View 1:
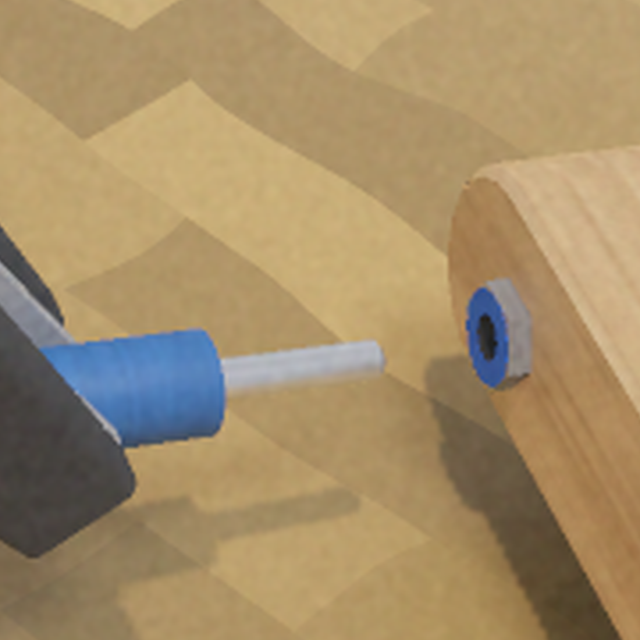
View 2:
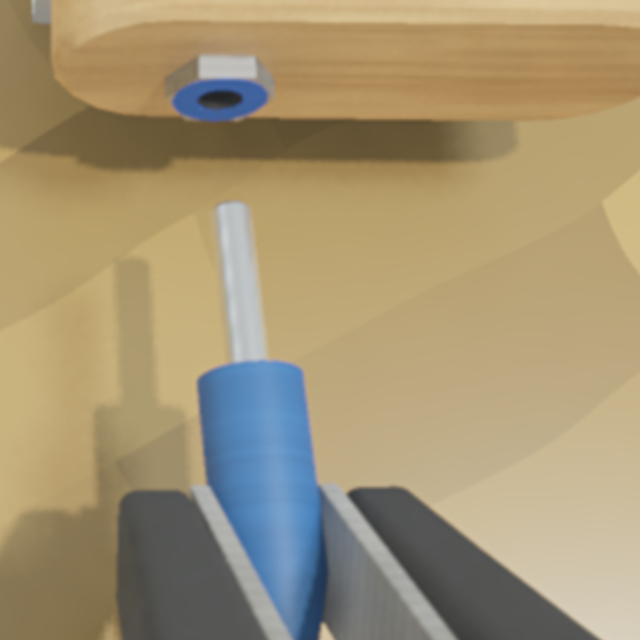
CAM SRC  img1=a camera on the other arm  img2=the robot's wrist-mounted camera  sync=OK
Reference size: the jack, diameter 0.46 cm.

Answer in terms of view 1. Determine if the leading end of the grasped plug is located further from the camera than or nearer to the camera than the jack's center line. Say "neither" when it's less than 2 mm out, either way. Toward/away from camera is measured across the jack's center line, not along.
neither
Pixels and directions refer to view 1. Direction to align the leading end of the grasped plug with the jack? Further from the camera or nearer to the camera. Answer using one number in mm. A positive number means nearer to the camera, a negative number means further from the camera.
-0.3
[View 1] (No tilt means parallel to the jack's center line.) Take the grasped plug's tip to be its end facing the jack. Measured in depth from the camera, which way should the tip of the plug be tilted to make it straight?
Toward the camera
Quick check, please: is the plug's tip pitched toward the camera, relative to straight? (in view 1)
No
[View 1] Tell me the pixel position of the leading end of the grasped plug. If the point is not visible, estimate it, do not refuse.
(378, 359)
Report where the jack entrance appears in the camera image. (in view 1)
(487, 337)
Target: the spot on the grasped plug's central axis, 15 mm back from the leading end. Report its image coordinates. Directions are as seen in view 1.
(234, 378)
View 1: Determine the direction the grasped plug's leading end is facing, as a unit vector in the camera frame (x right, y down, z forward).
[0.91, -0.20, 0.37]
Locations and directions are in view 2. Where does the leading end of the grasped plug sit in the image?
(229, 206)
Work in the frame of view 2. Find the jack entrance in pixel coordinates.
(219, 99)
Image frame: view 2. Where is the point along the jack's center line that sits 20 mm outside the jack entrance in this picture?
(227, 286)
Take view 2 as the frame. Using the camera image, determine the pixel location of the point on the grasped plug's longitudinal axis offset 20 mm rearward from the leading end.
(251, 398)
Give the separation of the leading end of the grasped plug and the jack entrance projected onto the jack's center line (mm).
11.6
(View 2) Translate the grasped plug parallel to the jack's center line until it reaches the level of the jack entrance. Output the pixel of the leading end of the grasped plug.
(225, 100)
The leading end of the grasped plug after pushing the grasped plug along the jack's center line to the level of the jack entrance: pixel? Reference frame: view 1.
(489, 342)
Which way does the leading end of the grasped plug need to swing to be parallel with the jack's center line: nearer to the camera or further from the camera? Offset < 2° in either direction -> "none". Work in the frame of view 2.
nearer
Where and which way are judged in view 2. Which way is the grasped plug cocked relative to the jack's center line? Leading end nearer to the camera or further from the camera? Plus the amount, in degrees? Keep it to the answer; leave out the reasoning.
4° further
